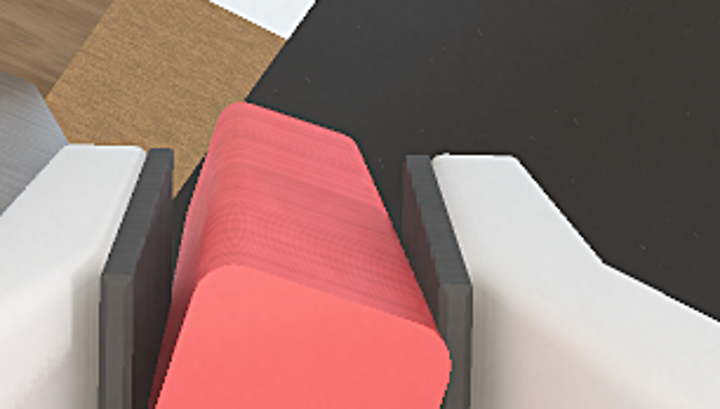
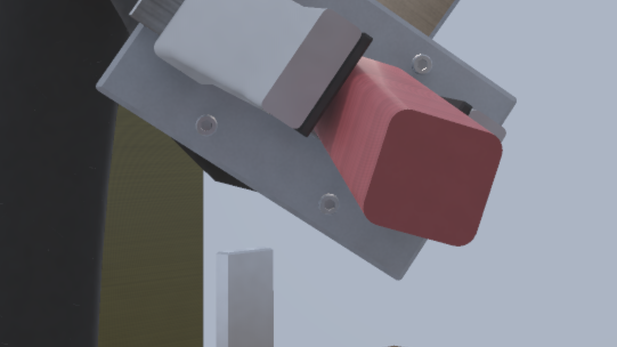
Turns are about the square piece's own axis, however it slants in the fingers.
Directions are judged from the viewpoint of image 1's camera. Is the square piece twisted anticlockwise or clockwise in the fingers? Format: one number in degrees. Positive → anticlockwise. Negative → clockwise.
-17
